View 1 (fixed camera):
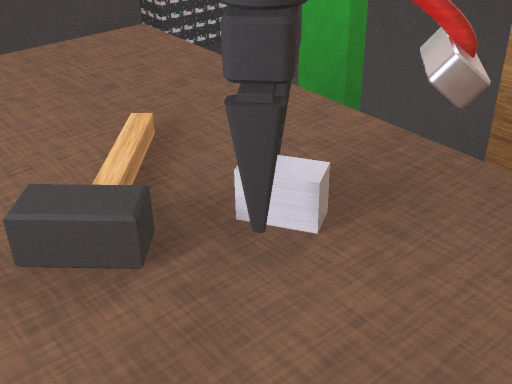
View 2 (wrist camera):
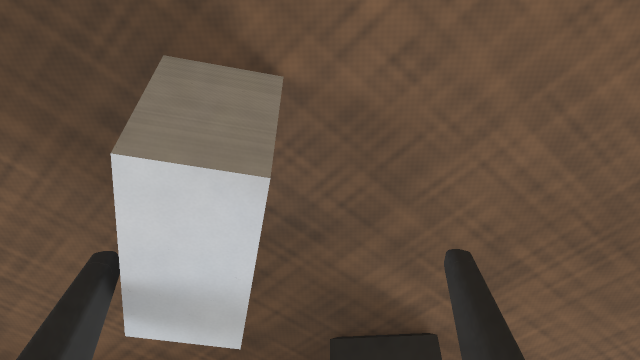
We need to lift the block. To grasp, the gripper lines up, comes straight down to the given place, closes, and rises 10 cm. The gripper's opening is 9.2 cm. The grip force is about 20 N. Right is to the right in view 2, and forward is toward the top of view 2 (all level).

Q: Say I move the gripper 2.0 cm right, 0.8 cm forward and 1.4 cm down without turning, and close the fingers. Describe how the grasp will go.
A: A finger hits the block on the way in.
